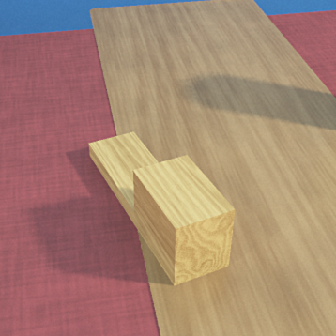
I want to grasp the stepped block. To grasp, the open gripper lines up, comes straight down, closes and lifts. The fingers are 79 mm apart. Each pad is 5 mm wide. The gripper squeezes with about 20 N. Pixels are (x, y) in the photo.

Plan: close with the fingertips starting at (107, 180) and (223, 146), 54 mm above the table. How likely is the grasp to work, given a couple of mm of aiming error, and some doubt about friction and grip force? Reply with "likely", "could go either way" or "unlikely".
unlikely
